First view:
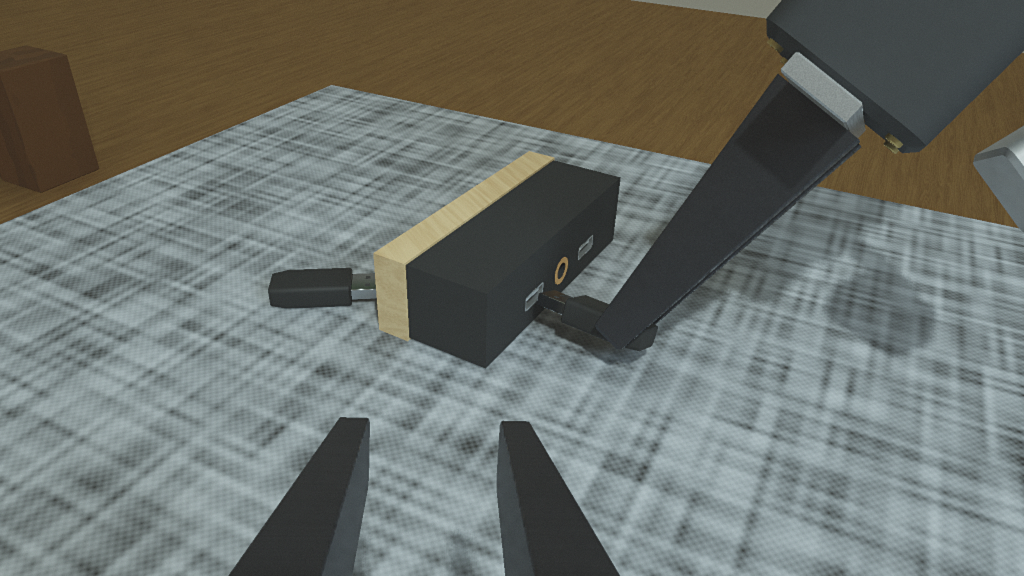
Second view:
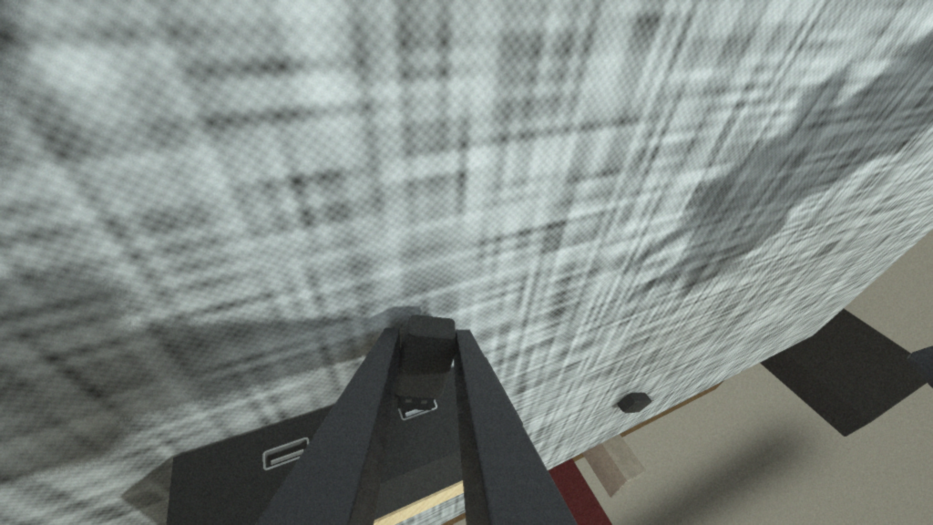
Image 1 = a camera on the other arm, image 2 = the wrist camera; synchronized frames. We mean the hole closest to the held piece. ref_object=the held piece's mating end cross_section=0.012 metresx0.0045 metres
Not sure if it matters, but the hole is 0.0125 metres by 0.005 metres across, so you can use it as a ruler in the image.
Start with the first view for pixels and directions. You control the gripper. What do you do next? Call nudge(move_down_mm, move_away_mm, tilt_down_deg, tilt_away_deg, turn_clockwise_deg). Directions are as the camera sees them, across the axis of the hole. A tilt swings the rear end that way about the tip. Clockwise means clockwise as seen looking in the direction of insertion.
nudge(1.2, -0.9, -3, 5, -22)
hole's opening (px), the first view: x=534, y=296
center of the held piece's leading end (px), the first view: x=545, y=296
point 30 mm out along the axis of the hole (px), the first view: x=608, y=322
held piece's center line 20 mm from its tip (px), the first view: x=592, y=315
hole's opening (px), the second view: x=417, y=407
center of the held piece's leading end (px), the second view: x=414, y=404
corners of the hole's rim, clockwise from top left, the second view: x=399, y=406, x=431, y=395, x=436, y=407, x=403, y=419
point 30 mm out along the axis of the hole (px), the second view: x=420, y=359
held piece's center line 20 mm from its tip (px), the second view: x=422, y=371
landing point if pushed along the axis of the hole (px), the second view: x=414, y=409
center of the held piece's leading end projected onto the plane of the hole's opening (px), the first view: x=536, y=293
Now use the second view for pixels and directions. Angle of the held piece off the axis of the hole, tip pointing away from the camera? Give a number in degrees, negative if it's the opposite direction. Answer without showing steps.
-1
